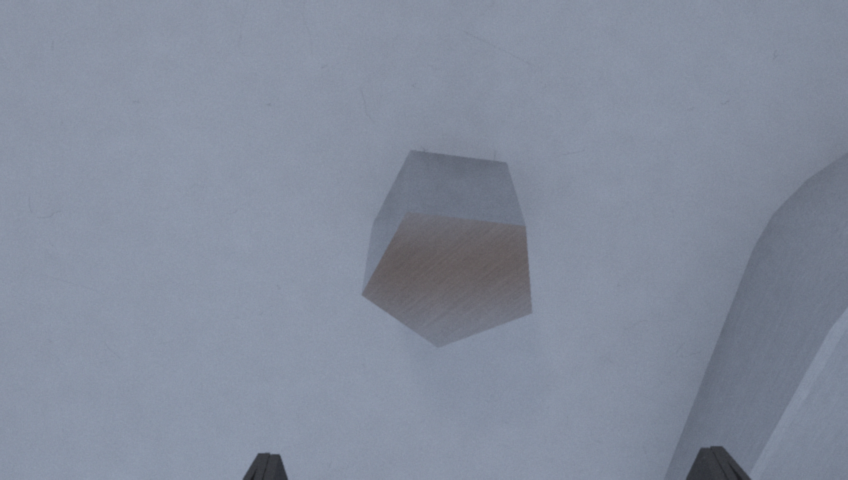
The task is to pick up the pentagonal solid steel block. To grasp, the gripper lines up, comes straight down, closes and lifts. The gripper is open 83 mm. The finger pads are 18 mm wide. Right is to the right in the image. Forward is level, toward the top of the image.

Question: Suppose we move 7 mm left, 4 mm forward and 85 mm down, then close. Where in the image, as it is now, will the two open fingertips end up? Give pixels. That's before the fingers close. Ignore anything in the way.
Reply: (322, 236) and (565, 230)

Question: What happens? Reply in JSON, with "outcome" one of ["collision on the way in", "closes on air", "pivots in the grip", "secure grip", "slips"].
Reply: {"outcome": "secure grip"}

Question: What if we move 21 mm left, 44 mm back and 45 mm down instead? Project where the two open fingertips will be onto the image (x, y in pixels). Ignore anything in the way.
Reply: (276, 420) and (526, 416)

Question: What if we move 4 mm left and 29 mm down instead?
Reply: (297, 368) and (621, 362)
